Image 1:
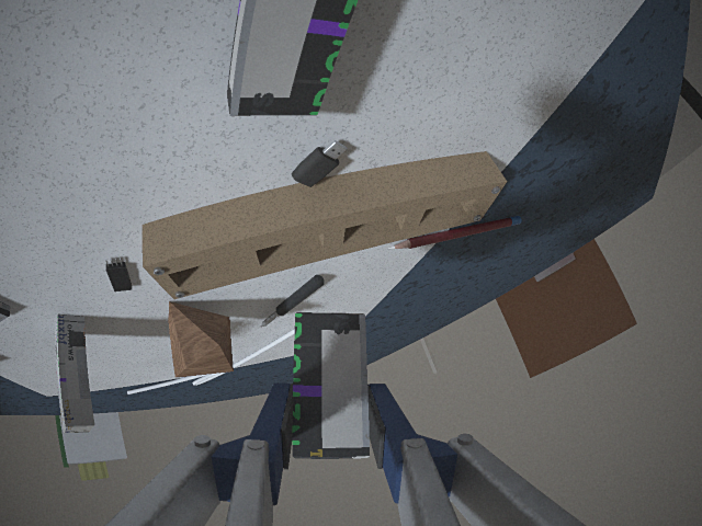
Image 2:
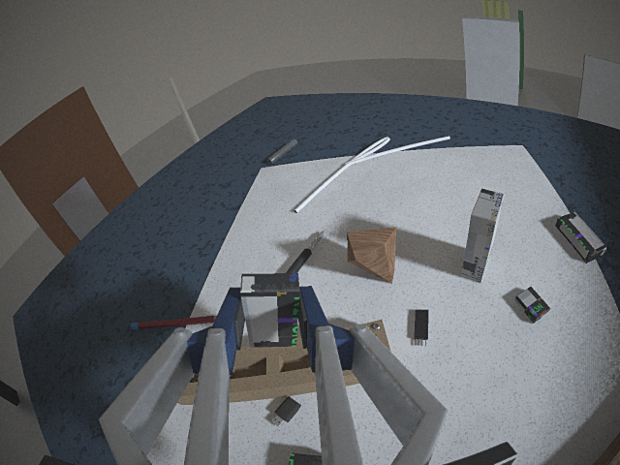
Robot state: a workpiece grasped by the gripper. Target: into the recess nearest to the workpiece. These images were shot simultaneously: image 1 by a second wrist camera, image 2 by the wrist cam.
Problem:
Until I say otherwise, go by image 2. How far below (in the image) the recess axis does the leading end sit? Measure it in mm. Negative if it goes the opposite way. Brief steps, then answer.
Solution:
Leading end at (273, 339), recess at (299, 360)
Gap along the axis ≈ 36.0 mm
Pushed straight in, it lands at (289, 361)
Its miss has a component of 0.5 px toward the bottom of the picture
Scale that way ≈ 1.21 px/mm
Offset = 0.5 / 1.21 = 0.4 mm
=> 0.4

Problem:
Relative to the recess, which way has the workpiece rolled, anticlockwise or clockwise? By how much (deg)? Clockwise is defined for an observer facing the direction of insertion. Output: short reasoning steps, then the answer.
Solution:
Across its leading end, its midline runs from (252, 339) to (294, 338)
Matched to the recess, that would run from (252, 339) to (294, 338)
So it's rolled about 0°
=> 0°

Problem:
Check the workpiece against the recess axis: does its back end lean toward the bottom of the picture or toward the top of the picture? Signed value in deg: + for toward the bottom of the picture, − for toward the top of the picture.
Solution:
-1

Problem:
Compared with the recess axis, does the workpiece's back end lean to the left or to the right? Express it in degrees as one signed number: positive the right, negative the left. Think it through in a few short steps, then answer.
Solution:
Leading end at (273, 339)
50 mm back along its center line: (270, 292)
If it were straight, that would be at (241, 295)
The difference has a component of 27.1 px to the right
At about 1.78 px/mm, that's 27.1 / 1.78 = 15.2 mm
Its back end leans asin(15.2 / 50) = 18° that way, so its leading end points to the left
=> 18

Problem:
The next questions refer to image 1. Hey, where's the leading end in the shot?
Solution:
(329, 316)

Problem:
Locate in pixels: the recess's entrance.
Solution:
(290, 249)

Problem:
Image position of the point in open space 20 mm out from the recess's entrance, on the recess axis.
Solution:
(302, 288)

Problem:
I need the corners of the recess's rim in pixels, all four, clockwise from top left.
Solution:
(255, 250), (323, 233), (323, 249), (260, 265)

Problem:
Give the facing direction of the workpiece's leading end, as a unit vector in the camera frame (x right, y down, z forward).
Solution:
[-0.02, -0.89, 0.45]

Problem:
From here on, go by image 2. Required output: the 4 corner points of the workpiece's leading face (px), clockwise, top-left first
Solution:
(252, 333), (293, 332), (294, 345), (252, 346)

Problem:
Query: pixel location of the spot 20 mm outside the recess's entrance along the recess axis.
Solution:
(291, 348)

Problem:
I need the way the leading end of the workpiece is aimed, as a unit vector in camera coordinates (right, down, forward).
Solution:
[-0.07, 0.74, 0.66]

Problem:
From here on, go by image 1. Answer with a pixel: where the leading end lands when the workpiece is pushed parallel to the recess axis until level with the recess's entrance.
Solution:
(307, 246)
